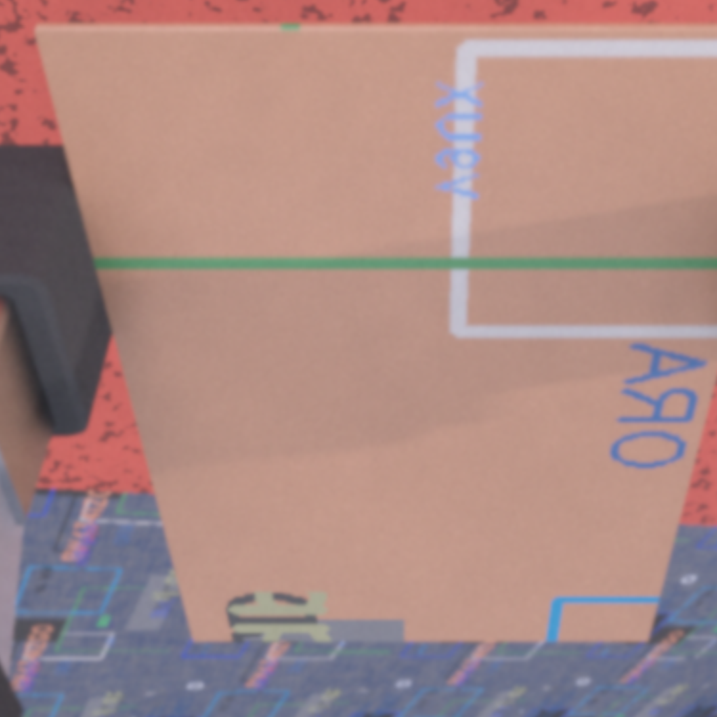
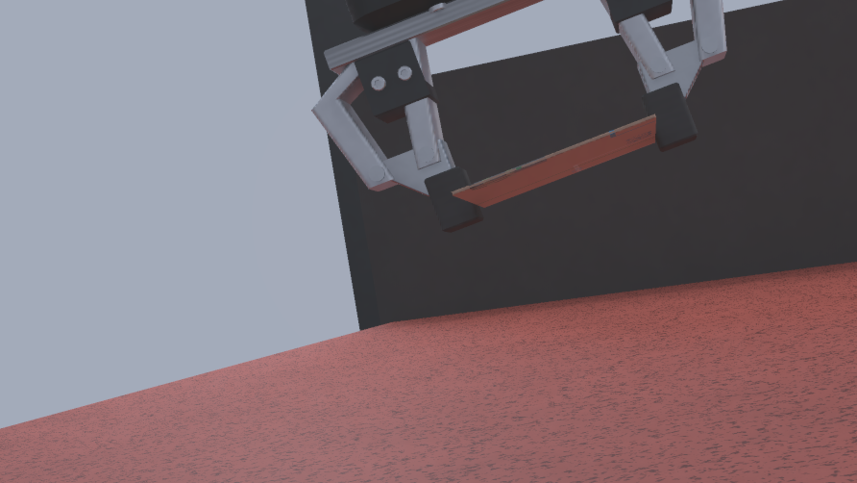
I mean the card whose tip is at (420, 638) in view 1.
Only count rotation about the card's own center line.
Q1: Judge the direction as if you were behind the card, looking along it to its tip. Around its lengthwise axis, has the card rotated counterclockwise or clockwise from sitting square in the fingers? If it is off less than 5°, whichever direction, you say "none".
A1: none
